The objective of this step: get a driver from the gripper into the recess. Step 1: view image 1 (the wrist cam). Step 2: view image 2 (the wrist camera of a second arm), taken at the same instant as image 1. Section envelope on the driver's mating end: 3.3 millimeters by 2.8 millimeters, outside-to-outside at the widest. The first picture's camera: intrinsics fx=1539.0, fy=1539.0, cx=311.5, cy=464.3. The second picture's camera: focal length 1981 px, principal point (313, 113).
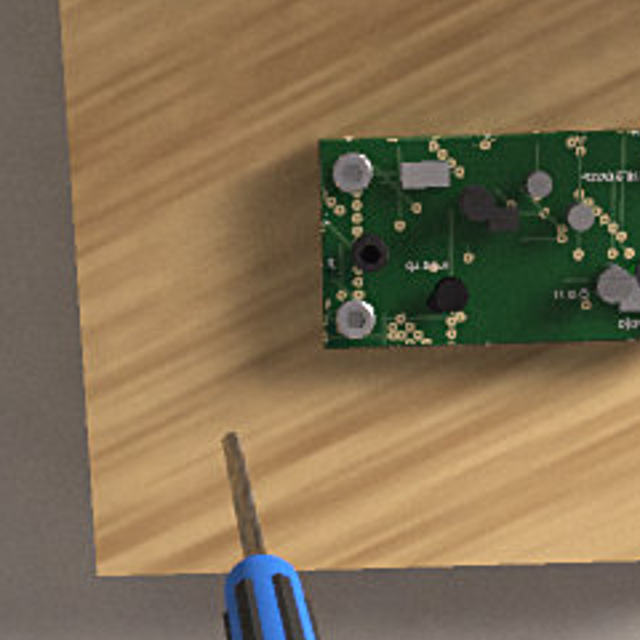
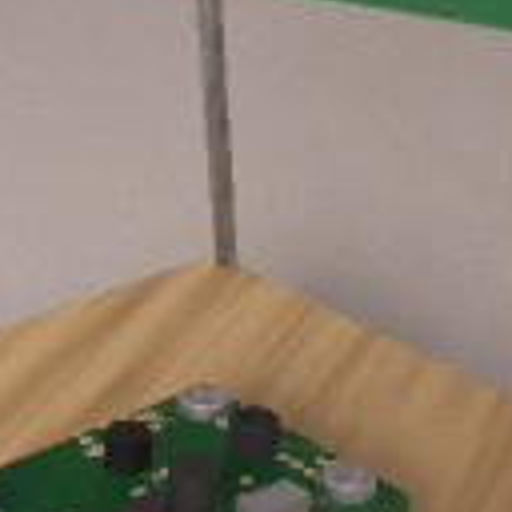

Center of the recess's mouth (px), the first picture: (370, 254)
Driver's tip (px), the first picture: (231, 440)
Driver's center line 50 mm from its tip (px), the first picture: (252, 543)
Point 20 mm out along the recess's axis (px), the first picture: (376, 270)
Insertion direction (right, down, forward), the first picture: [-0.01, -0.25, 0.97]
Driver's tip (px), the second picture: (226, 264)
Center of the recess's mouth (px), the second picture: (255, 416)
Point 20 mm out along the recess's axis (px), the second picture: (265, 269)
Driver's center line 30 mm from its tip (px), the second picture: (213, 67)
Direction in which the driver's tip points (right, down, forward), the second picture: [0.04, 0.93, 0.37]
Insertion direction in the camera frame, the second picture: [-0.07, 0.93, 0.35]
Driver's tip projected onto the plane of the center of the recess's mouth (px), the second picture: (225, 277)
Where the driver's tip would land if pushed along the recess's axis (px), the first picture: (231, 437)
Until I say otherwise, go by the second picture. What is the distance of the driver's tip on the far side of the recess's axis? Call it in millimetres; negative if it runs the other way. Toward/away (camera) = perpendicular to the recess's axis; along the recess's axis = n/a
+40
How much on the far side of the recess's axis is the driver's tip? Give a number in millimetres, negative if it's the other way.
+40
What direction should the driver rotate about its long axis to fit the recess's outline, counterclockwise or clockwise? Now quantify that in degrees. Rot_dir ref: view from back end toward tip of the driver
Hard to tell from this view: somewhere between 20 deg clockwise and 13 deg counterclockwise. A closer look or another angle would help.
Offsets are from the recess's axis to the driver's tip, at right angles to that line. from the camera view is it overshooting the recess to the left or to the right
to the left
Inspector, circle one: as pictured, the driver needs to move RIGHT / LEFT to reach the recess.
Right
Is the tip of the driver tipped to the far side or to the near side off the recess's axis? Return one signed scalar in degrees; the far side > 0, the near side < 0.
+2
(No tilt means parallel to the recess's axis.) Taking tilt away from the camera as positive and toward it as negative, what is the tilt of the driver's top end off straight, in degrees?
-2°
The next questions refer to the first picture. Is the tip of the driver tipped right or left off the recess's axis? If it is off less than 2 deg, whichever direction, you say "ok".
Left
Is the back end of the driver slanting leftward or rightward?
It slants rightward.
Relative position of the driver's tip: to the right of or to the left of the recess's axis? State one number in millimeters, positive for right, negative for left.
-24
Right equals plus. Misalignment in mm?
-24 mm
